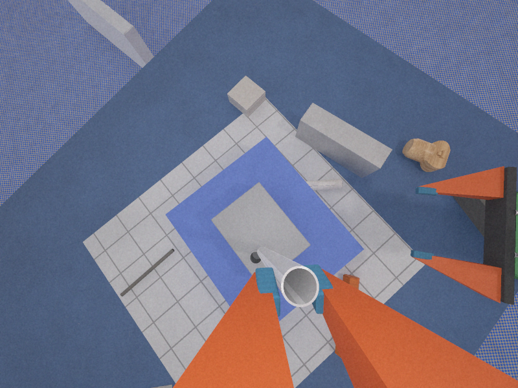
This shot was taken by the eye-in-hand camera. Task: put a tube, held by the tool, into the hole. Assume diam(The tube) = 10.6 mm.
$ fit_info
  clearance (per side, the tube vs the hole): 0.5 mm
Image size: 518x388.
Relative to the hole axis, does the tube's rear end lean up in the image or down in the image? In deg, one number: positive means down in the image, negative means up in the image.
-3
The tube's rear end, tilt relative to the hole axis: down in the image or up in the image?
up
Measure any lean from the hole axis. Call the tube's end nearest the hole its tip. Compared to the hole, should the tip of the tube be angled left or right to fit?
Right.
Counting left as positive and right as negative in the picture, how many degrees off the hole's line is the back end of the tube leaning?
-6°
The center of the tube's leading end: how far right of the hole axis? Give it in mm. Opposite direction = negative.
6.7
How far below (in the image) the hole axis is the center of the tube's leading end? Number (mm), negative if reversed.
-5.7
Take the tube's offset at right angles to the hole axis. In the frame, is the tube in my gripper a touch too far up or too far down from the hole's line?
up
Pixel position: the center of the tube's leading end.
[262, 251]
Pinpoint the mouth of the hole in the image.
[255, 257]
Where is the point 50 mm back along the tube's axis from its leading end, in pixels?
[266, 255]
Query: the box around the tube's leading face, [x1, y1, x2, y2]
[257, 246, 267, 257]
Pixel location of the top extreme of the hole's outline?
[255, 251]
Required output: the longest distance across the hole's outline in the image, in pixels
12 px
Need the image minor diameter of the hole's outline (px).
11 px
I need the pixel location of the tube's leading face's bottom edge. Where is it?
[262, 257]
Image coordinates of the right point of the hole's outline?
[261, 257]
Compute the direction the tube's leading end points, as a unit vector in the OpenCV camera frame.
[-0.05, 0.22, 0.97]
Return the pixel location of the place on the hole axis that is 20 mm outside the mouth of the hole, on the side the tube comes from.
[254, 260]
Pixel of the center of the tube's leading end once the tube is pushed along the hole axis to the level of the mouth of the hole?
[262, 251]
